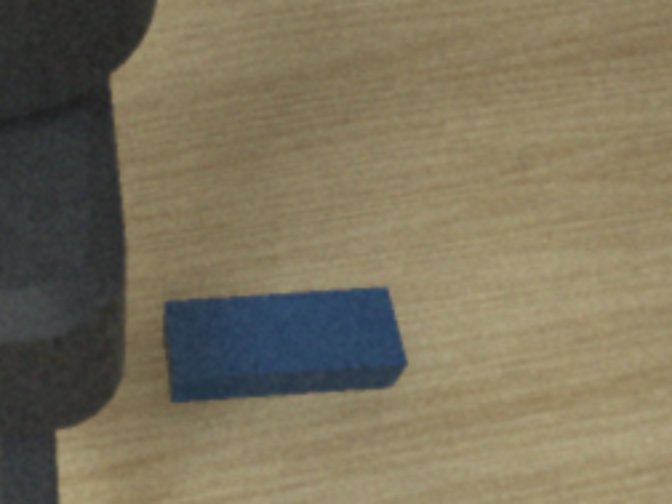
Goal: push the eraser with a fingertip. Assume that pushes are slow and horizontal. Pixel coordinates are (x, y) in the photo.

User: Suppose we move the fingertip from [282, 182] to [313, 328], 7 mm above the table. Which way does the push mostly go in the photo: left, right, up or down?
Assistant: down

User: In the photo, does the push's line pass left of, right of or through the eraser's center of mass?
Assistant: Right of it

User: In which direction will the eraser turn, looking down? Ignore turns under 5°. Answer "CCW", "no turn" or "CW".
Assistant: CW
